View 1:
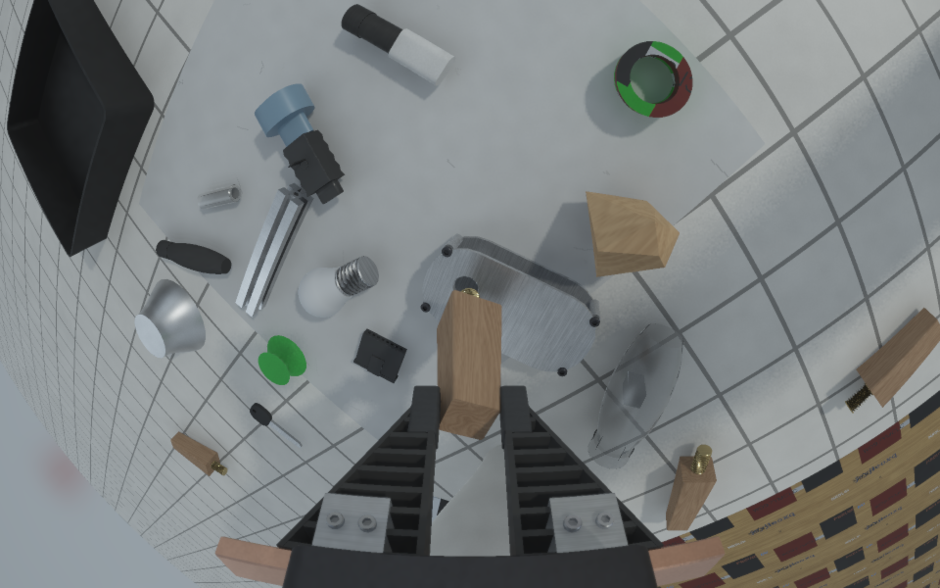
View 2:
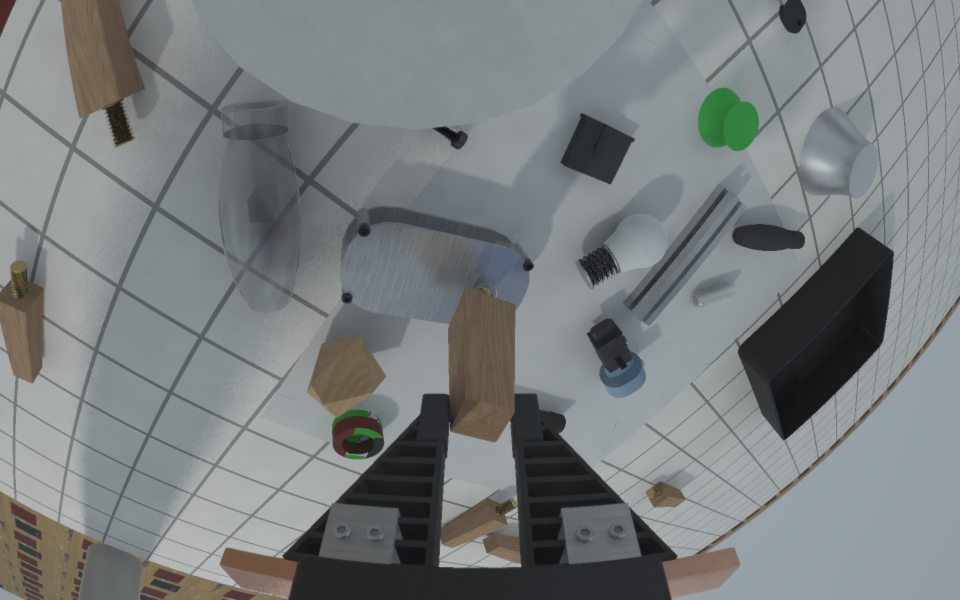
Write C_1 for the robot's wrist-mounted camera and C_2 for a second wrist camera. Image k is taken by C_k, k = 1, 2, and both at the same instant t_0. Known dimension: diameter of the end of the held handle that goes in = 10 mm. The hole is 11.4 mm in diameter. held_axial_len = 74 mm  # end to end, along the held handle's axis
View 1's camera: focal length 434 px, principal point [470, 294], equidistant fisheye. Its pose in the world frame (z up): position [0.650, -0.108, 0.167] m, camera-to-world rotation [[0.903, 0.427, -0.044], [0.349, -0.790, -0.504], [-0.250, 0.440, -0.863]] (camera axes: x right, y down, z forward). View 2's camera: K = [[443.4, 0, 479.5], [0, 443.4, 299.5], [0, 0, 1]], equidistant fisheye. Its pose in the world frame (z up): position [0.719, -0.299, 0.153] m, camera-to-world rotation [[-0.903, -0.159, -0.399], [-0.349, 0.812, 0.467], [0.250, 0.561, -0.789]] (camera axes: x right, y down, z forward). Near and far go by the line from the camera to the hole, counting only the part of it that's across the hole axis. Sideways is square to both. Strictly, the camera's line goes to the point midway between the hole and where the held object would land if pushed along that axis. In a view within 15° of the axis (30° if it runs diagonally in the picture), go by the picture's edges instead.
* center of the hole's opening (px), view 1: [465, 288]
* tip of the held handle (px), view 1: [468, 296]
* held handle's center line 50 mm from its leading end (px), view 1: [468, 370]
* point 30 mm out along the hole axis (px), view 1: [446, 320]
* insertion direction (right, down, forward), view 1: [0.25, -0.44, 0.86]
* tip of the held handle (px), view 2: [481, 296]
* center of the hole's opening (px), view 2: [484, 294]
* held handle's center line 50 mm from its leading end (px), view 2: [481, 370]
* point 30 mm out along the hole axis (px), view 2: [503, 336]
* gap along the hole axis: 4.0 mm
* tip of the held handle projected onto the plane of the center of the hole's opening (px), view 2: [478, 291]
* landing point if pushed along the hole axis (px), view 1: [471, 293]
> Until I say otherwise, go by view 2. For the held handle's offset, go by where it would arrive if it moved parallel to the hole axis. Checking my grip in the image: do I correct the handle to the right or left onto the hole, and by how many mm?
Right, 1.7 mm
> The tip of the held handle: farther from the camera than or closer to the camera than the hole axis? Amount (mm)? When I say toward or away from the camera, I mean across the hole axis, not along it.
closer, 3.0 mm
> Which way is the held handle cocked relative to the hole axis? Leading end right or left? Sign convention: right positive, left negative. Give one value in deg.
12
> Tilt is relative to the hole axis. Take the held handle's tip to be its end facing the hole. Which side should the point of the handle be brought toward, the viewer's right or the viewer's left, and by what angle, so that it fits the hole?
The viewer's left, 12°
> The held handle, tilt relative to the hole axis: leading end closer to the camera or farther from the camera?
farther
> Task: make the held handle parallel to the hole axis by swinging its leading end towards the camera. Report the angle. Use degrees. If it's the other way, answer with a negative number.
9
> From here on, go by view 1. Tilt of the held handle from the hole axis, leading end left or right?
left
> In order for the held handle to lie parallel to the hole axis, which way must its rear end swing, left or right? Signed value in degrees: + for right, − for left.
-15
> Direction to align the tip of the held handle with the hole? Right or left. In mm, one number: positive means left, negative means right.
3.3
